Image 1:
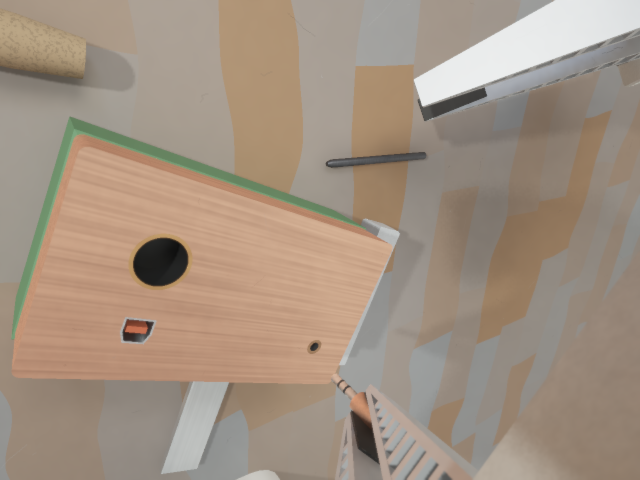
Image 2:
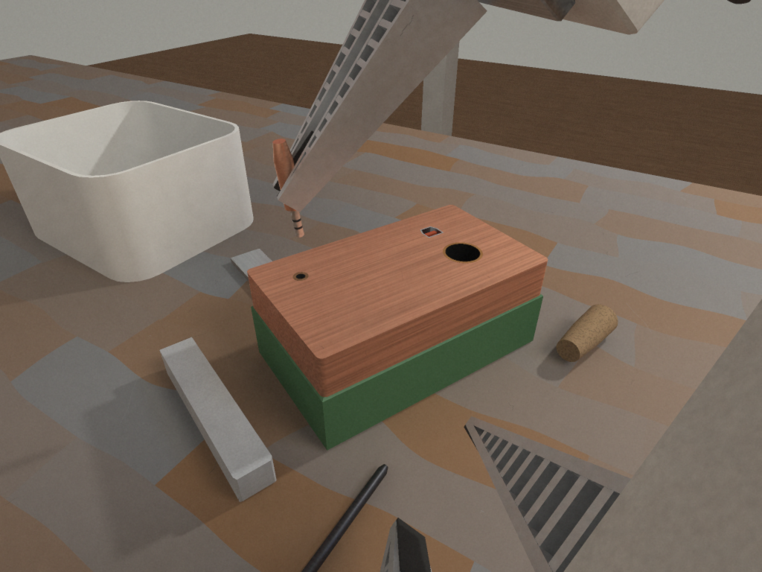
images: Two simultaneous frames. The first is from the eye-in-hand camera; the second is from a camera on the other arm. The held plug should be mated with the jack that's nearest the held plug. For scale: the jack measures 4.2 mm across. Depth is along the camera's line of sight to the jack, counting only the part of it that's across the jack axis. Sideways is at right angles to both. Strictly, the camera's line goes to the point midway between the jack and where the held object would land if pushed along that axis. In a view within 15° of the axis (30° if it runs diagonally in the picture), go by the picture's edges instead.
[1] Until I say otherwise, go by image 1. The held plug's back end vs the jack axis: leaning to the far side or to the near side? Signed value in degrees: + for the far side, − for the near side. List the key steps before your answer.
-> If it were straight, the held plug would be seen about 52° from end-on
It's seen about 57° from end-on
Its back end leans 57 - 52 = 5° to the far side, so its tip points to the near side
Final answer: 5
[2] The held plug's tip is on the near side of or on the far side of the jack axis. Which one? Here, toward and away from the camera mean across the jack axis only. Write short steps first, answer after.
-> Image 1: tip at x=333, y=376, jack at x=314, y=346
Image 2: tip at x=300, y=235, jack at x=300, y=276
Let g be the gap along the axis, d the offset away from image 1's camera, and s the offset to the right in image 1
s ≈ -2.0 mm
In image 1 it looks 13.2 mm out along the axis: 0.74 g + 0.67 d + 0.01 s = 13.2
In image 2 it looks 1.7 mm across the axis (right is positive): -0.99 d - 0.15 s = 1.7
Solving: g = 19.1 mm, d = -1.4 mm
Final answer: near side
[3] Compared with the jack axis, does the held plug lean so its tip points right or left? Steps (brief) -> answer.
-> Tip at x=333, y=376
10 mm back along its center line: x=350, y=393
If it were straight, that would be at x=348, y=393
The difference has a component of 1.3 px right
At about 2.78 px/mm, that's 1.3 / 2.78 = 0.5 mm
Its back end leans asin(0.5 / 10) = 3° that way, so its tip points left
Final answer: left
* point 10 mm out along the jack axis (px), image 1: x=326, y=360
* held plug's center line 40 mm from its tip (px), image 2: x=280, y=145
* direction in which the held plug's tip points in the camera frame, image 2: [0.09, 0.78, 0.61]
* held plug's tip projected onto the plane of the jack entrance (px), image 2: x=304, y=273
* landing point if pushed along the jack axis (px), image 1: x=309, y=348
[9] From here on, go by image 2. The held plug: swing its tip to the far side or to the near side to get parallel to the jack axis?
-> near side
